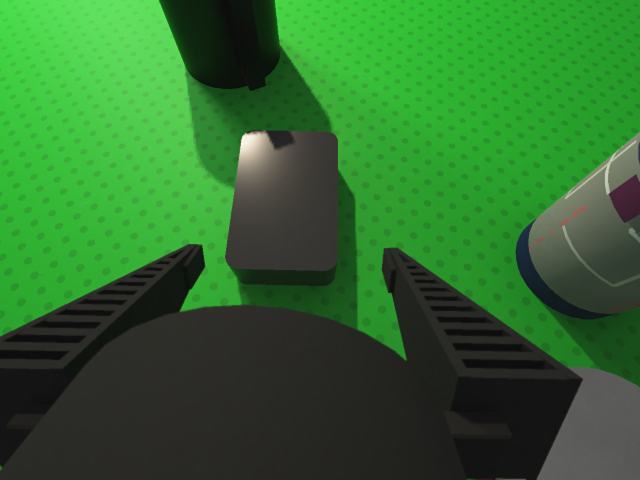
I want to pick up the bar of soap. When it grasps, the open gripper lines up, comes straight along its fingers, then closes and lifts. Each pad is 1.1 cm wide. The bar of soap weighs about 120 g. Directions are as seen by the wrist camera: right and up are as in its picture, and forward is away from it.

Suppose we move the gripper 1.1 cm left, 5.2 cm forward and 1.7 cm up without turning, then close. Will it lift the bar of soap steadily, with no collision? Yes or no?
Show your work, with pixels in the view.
Open fingertips: [215, 220] and [347, 223]
Their height above the table: 2.7 cm
Way in: clear.
The fingers overlap it by 0.7 cm from their tips.
Width at the pads: 6.0 cm
Once gripped, the pads press on it head-on.
Weight: about 120 g
Center of mass: [287, 205]
The pads can hold that.
Answer: Yes

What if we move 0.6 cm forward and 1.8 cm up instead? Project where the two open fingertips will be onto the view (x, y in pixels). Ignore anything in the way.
[208, 212] and [379, 215]

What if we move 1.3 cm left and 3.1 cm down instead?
[171, 330] and [349, 333]

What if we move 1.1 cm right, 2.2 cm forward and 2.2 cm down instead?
[242, 300] and [398, 303]

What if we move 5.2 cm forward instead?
[234, 251] and [366, 253]

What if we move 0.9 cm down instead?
[204, 276] and [382, 280]

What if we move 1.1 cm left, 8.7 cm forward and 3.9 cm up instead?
[231, 190] and [343, 192]
